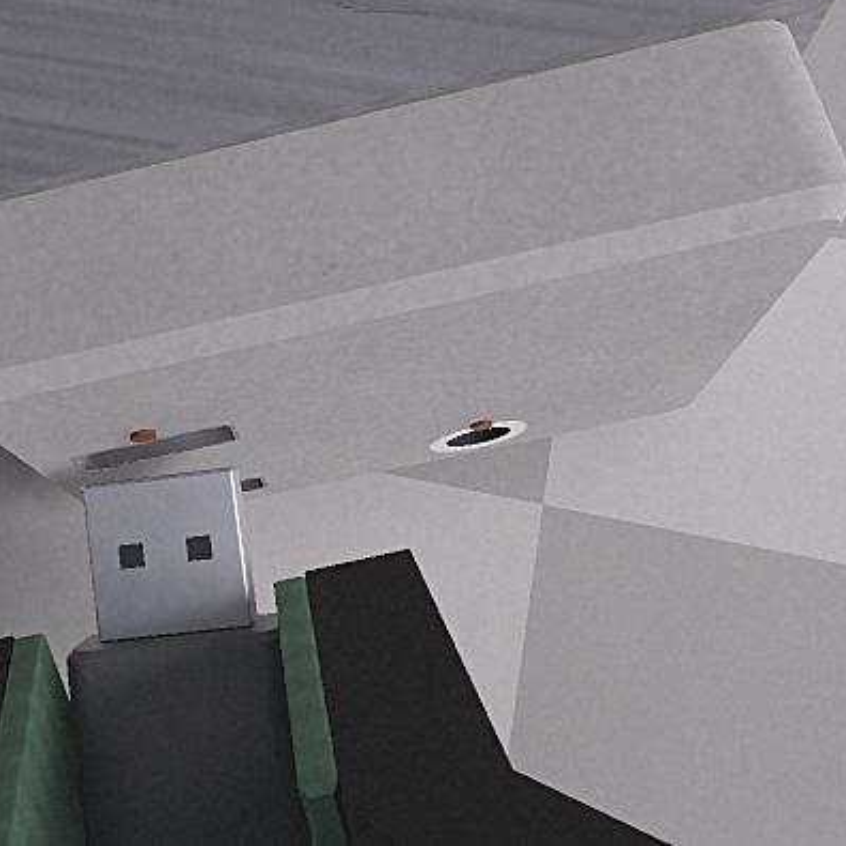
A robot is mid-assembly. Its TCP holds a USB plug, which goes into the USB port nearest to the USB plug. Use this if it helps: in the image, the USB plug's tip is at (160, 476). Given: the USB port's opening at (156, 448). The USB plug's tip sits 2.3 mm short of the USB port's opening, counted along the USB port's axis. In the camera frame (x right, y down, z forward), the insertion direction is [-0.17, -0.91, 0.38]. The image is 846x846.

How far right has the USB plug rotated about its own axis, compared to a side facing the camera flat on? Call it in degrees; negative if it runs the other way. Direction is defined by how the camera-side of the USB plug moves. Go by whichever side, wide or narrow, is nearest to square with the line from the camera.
-9

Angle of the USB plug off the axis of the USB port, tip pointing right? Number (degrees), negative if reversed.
3

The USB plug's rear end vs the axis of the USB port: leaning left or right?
Left

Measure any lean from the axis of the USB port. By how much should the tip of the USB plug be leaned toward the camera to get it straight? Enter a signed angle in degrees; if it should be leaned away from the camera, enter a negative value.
-14°

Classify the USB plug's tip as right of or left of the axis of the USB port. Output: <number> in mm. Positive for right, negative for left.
0.0

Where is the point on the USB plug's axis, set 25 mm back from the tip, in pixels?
(201, 806)

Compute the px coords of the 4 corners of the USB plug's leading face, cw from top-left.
(80, 486), (92, 484), (238, 465), (232, 467)

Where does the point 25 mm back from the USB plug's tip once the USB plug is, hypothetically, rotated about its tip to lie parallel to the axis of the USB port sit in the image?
(217, 817)

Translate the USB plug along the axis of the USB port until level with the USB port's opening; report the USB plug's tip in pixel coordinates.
(156, 447)

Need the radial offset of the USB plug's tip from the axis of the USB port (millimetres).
0.2 mm
